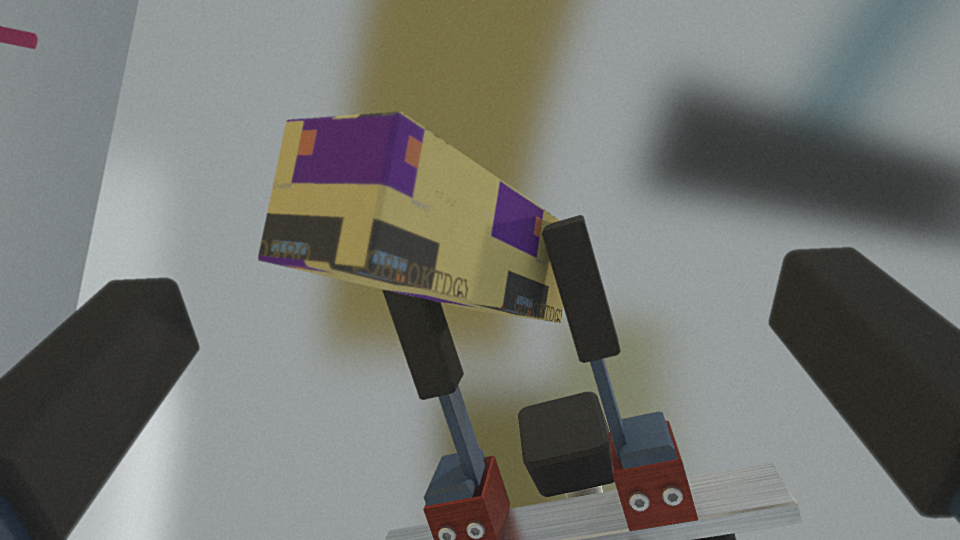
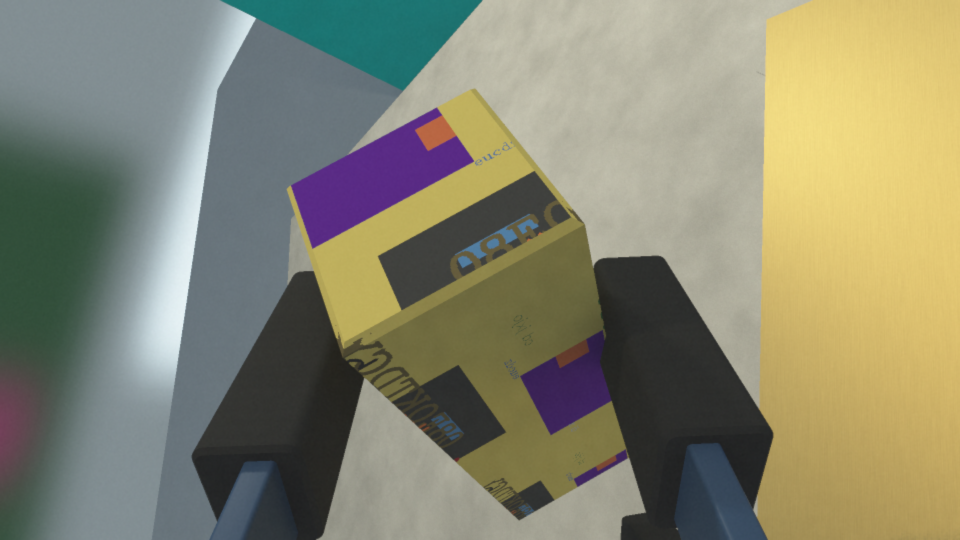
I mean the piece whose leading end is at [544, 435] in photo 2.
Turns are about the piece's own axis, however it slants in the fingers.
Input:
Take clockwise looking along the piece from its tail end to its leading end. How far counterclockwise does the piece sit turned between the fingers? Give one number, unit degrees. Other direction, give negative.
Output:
23

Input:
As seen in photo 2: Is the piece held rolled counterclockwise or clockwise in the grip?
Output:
Counterclockwise

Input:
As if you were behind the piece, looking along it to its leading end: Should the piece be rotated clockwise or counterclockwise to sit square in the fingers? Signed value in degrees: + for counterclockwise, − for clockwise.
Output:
-23
